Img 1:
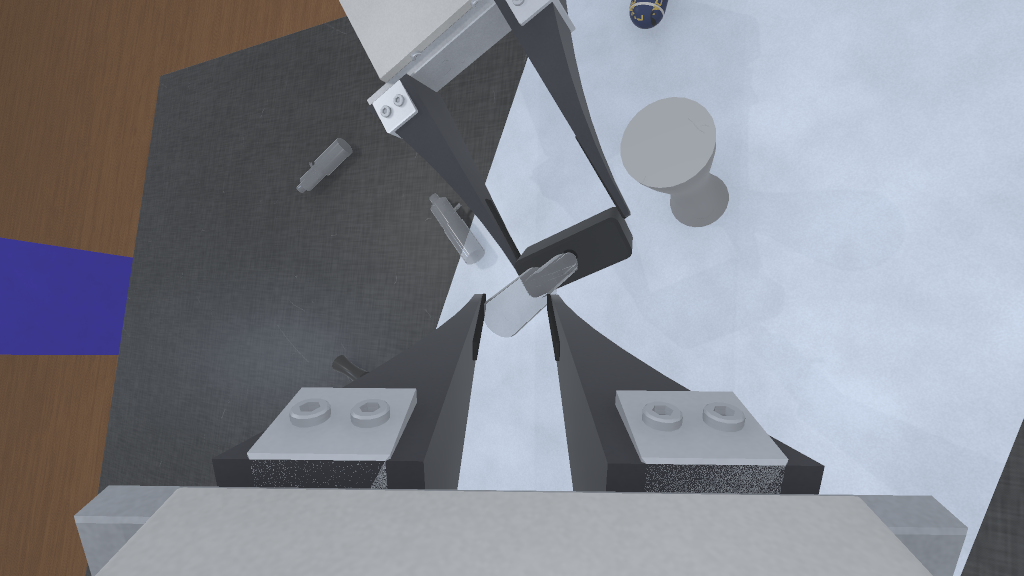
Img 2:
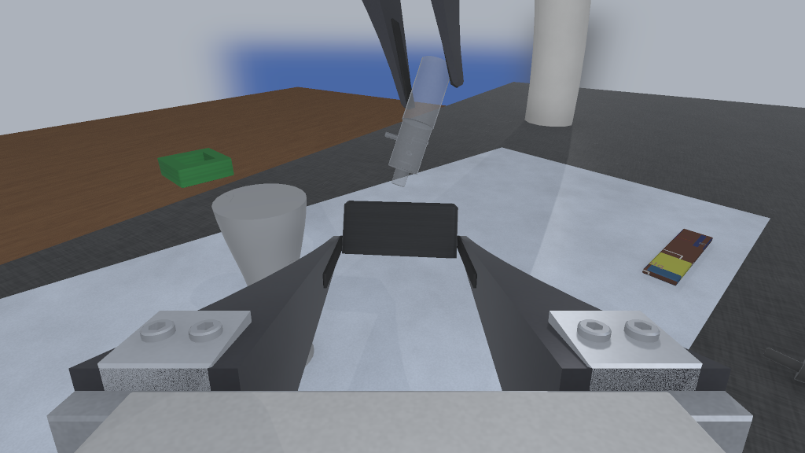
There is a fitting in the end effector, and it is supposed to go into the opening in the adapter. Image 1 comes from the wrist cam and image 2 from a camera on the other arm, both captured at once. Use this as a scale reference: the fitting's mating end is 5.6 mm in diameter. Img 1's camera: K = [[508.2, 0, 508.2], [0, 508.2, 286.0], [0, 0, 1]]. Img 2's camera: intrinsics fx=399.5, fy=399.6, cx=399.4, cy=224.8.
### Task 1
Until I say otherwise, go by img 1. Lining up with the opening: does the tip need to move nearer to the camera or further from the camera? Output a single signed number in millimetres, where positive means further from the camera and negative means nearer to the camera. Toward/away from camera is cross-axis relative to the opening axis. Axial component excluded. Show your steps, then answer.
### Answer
Img 1: tip at (570, 259), opening at (569, 257)
Img 2: tip at (397, 185), opening at (401, 203)
Let g be the gap along the axis, d the offset away from img 1's camera, and s the offset to the right in img 1
s ≈ 0.5 mm
In img 1 it looks 0.6 mm out along the axis: 0.32 g + 0.95 d = 0.6
In img 2 it looks 7.5 mm out along the axis: 0.99 g - 0.06 d - 0.09 s = 7.5
Solving: g = 7.5 mm, d = -1.9 mm
Answer: +1.9

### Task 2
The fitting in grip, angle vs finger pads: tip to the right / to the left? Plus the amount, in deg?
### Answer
right, 29°

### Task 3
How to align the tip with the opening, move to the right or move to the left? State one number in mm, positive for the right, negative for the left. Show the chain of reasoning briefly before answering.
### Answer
Tip at (570, 259), opening at (569, 257)
Gap along the axis ≈ 7.4 mm
Pushed straight in, it lands at (572, 253)
Its miss has a component of 1.4 px to the right
Scale that way ≈ 2.59 px/mm
Offset = 1.4 / 2.59 = 0.5 mm
Answer: -0.5

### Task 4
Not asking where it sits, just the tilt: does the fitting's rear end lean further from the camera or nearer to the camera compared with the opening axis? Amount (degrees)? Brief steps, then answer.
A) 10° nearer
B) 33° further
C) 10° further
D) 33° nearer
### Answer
Tip at (570, 259)
50 mm back along its center line: (502, 316)
If it were straight, that would be at (547, 311)
The difference has a component of 26.3 px further from the camera
At about 3.09 px/mm, that's 26.3 / 3.09 = 8.5 mm
Its rear end leans asin(8.5 / 50) = 10° that way, so its tip points nearer to the camera
Answer: C

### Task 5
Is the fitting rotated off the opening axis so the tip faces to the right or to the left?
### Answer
right

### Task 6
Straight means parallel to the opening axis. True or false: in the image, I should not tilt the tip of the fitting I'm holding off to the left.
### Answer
False

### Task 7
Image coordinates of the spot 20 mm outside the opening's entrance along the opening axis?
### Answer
(562, 273)

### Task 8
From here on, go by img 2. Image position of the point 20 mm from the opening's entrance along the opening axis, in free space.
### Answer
(403, 154)

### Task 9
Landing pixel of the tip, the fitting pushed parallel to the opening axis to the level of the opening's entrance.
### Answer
(397, 203)

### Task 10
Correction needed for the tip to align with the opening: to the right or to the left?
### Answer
right

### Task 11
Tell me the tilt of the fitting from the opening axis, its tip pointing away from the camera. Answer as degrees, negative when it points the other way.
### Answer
+6

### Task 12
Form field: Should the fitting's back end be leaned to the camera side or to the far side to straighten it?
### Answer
The back end should be leaned 6° to the far side.
